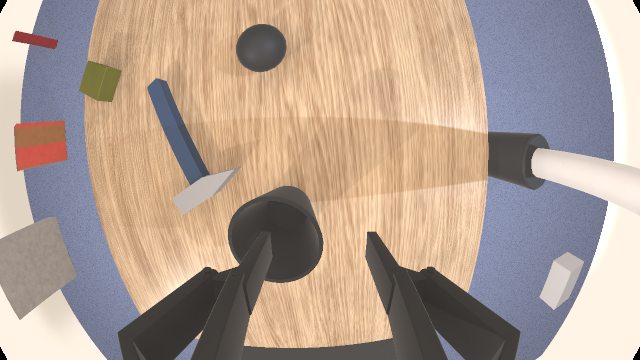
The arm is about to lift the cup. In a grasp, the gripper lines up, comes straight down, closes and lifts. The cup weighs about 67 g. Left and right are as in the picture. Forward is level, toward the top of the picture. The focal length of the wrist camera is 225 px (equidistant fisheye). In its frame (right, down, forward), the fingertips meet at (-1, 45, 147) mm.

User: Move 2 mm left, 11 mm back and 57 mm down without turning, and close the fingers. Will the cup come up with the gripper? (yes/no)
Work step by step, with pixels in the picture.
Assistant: Open fingertips: (281, 228) and (351, 228)
Their height above the table: 59 mm
Way in: clear.
The fingers overlap it by 32 mm from their tips.
Width at the pads: 9 mm
Once gripped, the pads press on it about 5° from head-on.
Weight: about 67 g
Center of mass: (282, 222), 35 mm horizontally from the middle of where it's gripped
The pads can hold that.
Answer: yes

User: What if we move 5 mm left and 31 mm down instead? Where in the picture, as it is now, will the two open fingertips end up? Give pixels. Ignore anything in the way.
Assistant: (272, 227) and (352, 227)

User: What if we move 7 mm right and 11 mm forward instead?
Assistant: (280, 230) and (377, 229)

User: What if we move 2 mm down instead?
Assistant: (272, 243) and (365, 243)

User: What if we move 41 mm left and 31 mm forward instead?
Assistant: (211, 201) and (306, 203)

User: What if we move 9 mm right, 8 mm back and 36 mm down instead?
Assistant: (290, 234) and (367, 233)

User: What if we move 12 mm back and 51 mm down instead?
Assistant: (283, 231) and (354, 231)

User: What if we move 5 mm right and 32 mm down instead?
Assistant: (284, 227) and (364, 227)

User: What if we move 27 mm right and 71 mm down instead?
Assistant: (312, 211) and (378, 211)
